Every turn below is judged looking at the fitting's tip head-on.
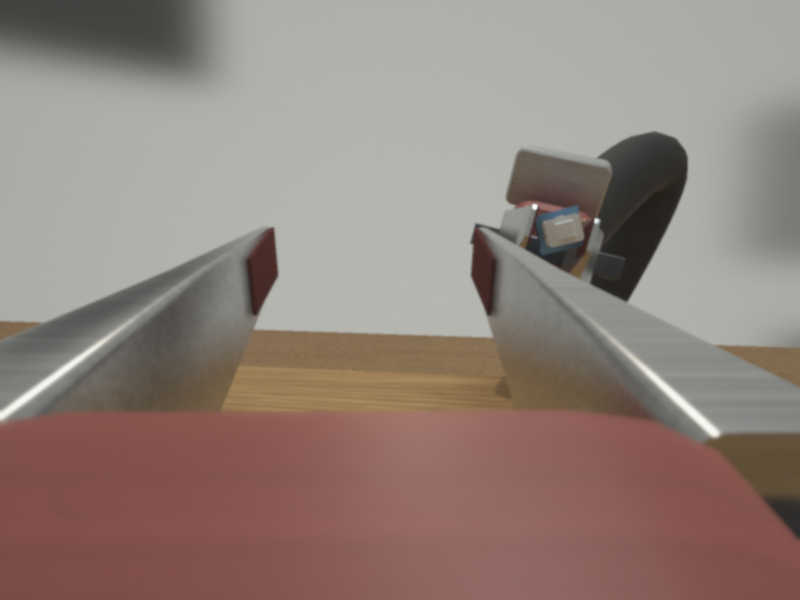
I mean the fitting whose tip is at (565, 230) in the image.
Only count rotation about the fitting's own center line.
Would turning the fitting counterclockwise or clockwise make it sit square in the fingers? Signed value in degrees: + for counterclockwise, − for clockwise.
-28
